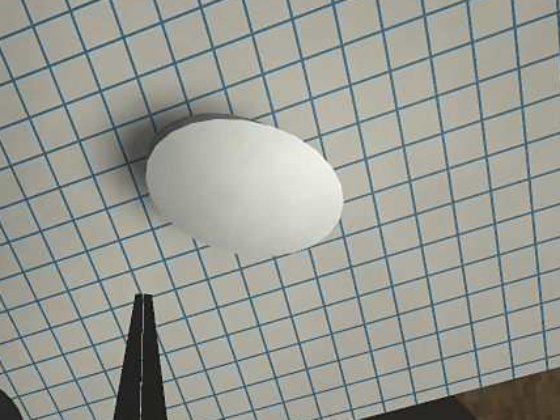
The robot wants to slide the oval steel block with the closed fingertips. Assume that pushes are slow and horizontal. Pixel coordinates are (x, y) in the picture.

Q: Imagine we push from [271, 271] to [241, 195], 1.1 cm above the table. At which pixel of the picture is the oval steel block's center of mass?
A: [236, 181]

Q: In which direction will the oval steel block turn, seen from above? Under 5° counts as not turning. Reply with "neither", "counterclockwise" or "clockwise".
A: neither
